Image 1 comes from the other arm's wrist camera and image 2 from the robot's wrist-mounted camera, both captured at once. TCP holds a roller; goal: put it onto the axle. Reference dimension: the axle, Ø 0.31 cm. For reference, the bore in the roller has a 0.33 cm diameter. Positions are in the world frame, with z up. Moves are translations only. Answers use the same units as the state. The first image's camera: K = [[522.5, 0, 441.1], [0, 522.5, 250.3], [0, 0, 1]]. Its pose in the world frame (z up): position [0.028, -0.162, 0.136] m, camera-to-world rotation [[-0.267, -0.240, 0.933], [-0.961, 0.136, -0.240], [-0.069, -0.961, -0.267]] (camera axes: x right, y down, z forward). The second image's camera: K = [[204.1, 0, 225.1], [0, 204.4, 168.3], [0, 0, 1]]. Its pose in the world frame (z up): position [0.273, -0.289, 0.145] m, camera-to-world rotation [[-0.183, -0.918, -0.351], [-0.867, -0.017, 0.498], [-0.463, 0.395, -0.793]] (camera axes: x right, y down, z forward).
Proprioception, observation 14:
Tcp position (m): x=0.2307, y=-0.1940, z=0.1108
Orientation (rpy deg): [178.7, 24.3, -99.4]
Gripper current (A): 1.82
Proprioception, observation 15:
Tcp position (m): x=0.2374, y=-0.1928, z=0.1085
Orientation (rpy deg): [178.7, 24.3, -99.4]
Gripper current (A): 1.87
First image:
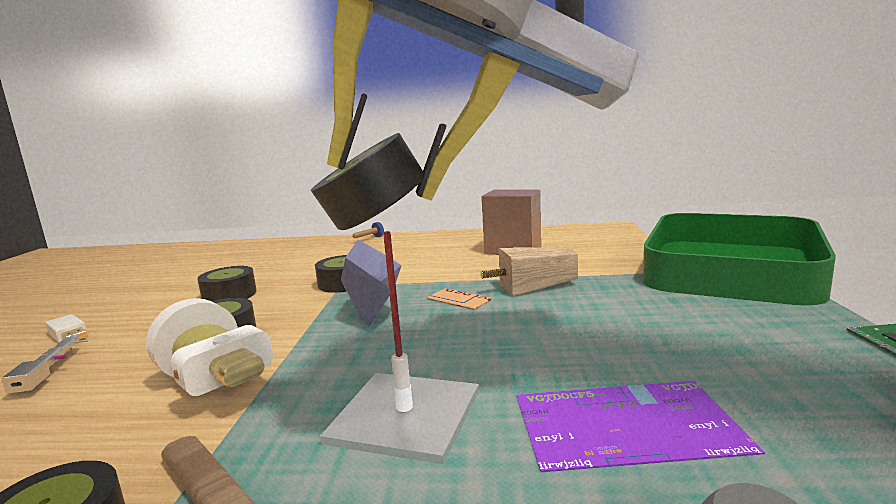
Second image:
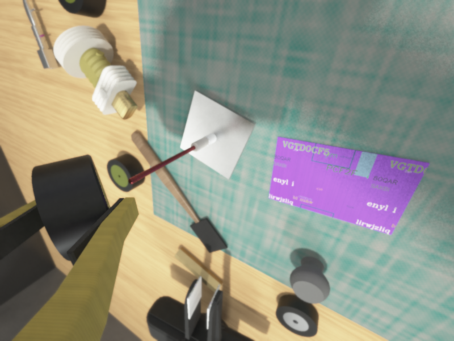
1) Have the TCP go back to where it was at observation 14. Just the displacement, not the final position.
x=-0.0067, y=-0.0012, z=0.0023
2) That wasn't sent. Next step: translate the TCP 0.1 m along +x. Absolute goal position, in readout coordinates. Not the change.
x=0.3374, y=-0.1928, z=0.1085
